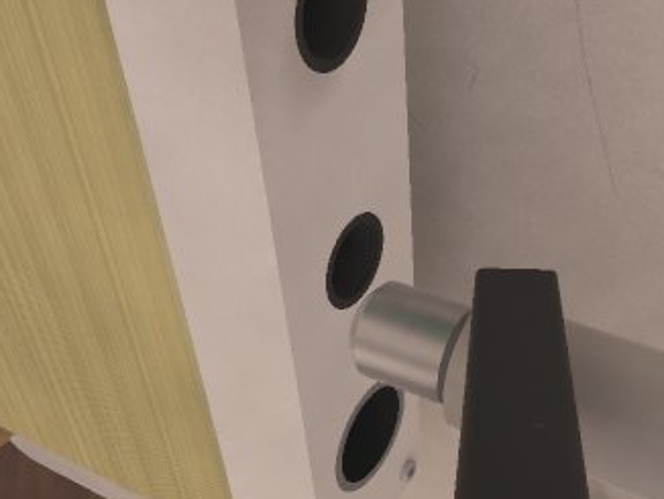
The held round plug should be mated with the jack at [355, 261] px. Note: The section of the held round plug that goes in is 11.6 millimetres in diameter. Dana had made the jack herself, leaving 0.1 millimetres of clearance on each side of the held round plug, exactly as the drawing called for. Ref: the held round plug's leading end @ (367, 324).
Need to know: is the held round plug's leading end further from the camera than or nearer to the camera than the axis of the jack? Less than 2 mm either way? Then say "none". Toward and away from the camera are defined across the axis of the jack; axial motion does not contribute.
Nearer
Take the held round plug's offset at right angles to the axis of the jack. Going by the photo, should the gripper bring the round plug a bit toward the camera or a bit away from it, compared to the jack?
A bit away from the camera, 25 mm.
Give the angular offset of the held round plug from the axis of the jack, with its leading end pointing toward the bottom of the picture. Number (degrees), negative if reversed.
2
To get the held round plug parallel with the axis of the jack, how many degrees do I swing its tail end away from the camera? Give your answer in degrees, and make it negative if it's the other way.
0
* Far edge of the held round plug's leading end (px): (382, 328)
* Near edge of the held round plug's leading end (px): (352, 319)
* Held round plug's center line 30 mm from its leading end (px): (608, 408)
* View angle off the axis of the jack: 62°
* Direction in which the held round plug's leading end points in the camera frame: [-0.90, -0.32, 0.29]
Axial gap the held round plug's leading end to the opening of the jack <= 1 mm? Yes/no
No
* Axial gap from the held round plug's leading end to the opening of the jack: 18 mm
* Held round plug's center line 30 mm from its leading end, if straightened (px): (603, 419)
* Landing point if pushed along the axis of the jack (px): (245, 275)
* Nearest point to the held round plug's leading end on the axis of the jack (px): (461, 301)
